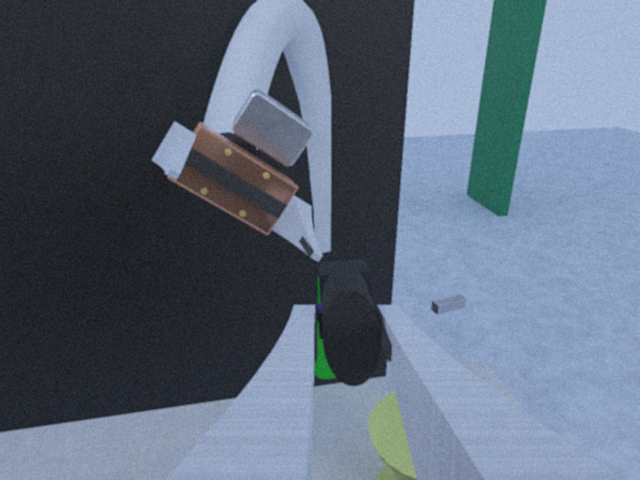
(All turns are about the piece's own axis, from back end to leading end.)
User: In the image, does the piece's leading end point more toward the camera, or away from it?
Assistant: away
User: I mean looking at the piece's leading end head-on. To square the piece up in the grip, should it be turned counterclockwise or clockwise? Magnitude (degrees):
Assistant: counterclockwise, 4.1°
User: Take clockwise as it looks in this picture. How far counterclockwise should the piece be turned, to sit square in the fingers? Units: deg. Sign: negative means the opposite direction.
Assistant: -4.1
